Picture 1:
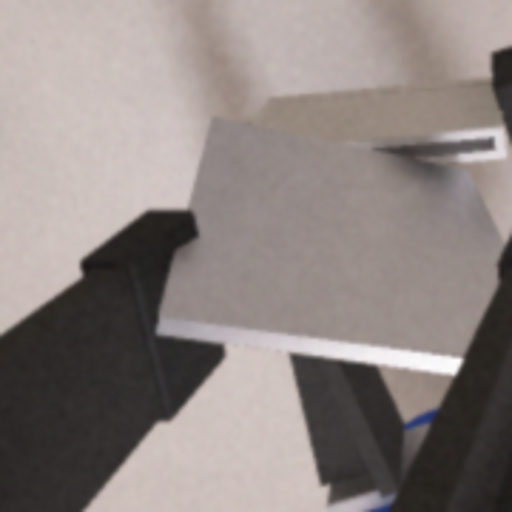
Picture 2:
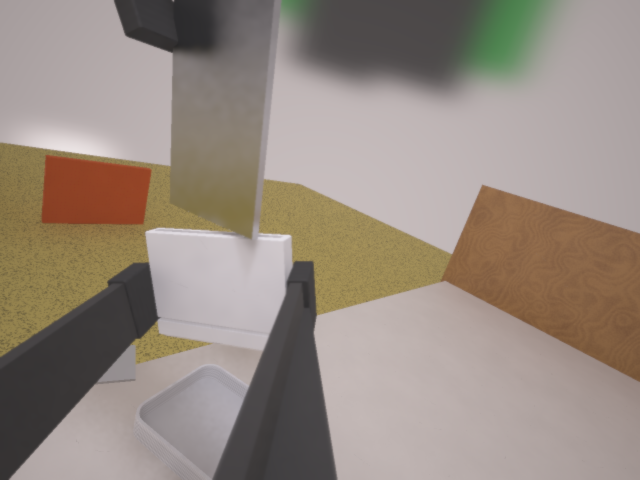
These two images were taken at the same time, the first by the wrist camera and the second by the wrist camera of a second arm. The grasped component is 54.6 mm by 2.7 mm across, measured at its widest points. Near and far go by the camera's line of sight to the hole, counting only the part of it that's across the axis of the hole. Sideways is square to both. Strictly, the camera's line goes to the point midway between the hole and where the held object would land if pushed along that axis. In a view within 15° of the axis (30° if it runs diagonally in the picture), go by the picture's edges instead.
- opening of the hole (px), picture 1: x=370, y=155
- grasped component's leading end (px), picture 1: x=344, y=149
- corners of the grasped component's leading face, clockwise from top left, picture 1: x=212, y=115, x=467, y=169, x=464, y=180, x=209, y=128
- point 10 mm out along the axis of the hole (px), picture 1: x=365, y=171
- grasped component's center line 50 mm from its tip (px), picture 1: x=358, y=239
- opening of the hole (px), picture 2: x=215, y=233
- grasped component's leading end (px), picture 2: x=209, y=219
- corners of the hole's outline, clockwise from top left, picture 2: x=153, y=230, x=159, y=228, x=283, y=236, x=280, y=238
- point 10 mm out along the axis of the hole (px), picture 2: x=212, y=207
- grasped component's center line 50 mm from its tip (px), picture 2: x=216, y=82
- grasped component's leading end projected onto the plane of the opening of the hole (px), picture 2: x=210, y=230
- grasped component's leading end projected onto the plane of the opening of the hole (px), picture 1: x=346, y=143

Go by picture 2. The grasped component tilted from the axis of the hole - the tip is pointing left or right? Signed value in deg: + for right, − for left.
-8

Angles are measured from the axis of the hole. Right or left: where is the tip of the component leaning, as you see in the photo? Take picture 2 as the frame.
left

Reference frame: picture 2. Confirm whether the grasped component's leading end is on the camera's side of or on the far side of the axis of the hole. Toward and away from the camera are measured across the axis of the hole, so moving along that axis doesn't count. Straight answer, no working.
far side

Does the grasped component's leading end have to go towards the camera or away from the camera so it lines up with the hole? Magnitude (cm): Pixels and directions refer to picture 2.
towards, 0.55 cm

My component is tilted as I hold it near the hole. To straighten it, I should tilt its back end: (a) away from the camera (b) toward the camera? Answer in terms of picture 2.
a

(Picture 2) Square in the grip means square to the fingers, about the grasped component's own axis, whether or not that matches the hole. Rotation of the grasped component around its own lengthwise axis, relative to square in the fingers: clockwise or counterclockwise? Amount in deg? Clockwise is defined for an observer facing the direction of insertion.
clockwise, 22°

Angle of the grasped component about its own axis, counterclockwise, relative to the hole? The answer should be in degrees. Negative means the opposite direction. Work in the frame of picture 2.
-22

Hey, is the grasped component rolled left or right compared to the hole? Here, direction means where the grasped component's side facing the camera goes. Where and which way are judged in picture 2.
left

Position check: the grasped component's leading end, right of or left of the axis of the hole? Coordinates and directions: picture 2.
left

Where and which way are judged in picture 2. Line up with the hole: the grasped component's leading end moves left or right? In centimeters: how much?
right, 0.19 cm

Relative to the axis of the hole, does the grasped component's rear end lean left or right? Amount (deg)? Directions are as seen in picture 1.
right, 9°

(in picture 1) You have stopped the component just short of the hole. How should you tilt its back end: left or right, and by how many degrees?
Left, 9°
